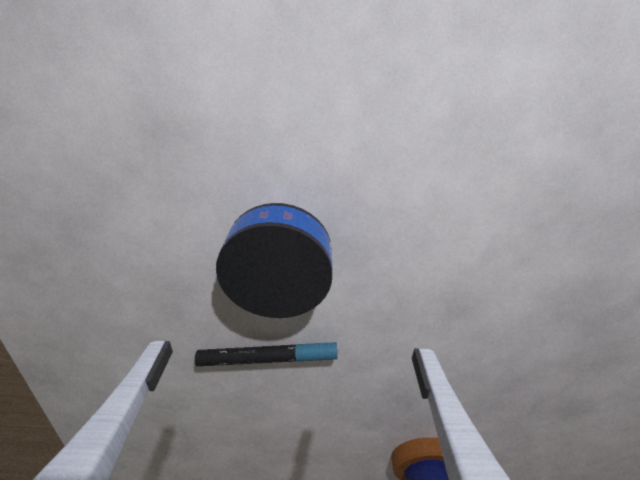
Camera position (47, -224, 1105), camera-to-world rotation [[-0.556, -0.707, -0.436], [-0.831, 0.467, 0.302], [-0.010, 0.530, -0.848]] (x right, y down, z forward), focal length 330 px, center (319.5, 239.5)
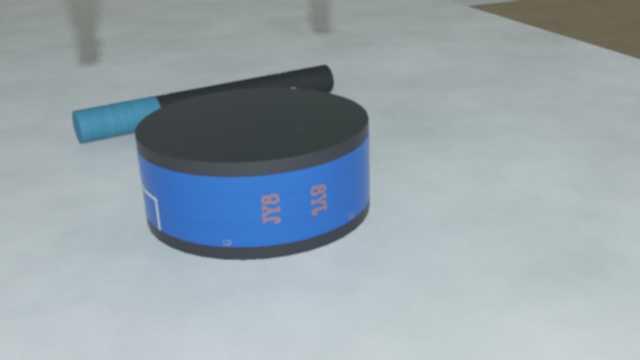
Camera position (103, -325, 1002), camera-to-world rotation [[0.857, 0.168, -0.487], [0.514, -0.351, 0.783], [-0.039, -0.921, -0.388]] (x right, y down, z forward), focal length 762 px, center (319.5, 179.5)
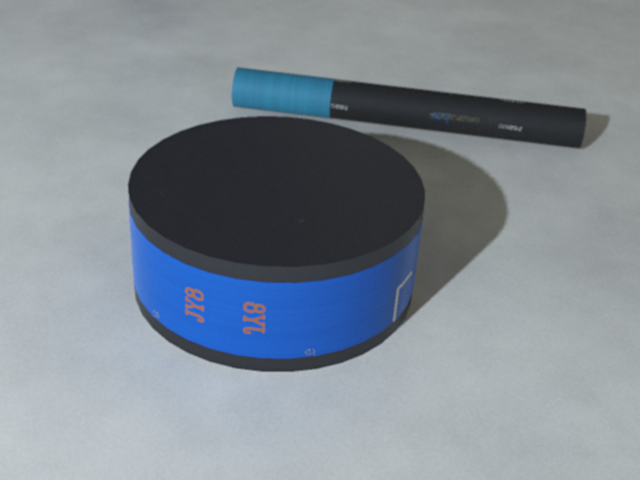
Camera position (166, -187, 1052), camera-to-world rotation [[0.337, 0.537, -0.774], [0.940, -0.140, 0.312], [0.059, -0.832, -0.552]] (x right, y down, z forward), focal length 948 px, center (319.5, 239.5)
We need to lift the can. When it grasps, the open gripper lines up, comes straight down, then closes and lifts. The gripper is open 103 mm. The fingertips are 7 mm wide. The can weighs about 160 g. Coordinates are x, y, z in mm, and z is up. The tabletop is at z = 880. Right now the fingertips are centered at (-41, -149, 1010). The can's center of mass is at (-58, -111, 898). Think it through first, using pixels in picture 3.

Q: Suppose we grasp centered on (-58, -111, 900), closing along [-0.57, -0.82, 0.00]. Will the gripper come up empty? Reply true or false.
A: Open fingertips: (114, 193) and (447, 258)
Their height above the table: 20 mm
Way in: clear.
The fingers overlap it by 15 mm from their tips.
Width at the pads: 84 mm
Once gripped, the pads press on it head-on.
Weight: about 160 g
Center of mass: (276, 232), 0 mm horizontally from the middle of where it's gripped
The pads can hold that.
Answer: false
